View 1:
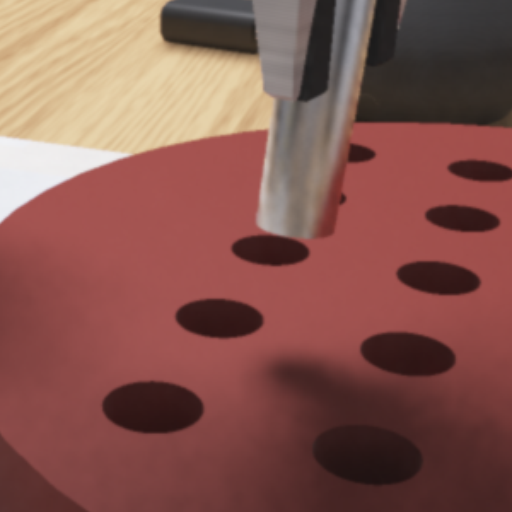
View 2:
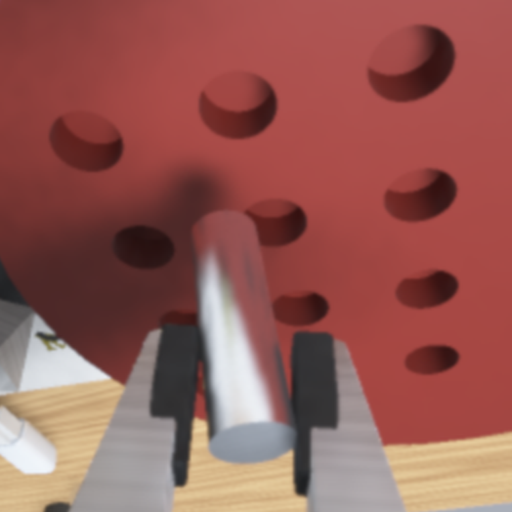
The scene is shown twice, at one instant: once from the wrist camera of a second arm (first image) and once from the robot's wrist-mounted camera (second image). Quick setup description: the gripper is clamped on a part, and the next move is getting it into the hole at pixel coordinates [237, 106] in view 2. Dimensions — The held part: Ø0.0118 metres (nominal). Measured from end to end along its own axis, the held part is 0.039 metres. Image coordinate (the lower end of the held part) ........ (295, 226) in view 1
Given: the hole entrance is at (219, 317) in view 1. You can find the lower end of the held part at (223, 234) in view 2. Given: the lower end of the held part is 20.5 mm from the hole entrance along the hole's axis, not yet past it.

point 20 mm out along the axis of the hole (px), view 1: (226, 204)
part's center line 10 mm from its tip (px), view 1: (305, 160)
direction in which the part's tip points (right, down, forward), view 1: [-0.08, 0.89, 0.45]
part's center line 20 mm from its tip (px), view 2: (236, 325)
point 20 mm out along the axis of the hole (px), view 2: (237, 173)
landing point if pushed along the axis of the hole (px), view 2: (225, 164)
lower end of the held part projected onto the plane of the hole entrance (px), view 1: (282, 347)

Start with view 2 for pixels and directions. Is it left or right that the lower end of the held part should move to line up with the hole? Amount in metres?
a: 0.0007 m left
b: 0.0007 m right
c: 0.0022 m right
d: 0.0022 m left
c

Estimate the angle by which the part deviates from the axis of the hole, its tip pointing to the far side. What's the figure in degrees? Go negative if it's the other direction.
0

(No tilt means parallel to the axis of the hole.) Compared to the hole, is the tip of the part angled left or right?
Left.

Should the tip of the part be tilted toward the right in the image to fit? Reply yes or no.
yes

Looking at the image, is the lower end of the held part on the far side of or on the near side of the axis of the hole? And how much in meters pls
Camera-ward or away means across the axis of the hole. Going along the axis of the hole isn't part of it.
far side, 0.0137 m

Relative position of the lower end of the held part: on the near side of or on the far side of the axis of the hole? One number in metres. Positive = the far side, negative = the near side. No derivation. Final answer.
0.0137

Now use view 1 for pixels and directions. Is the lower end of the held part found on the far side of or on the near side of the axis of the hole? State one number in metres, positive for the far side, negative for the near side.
-0.0088

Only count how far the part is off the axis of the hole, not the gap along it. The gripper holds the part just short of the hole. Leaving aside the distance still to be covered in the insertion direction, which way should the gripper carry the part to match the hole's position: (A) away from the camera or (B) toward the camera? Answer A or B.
A
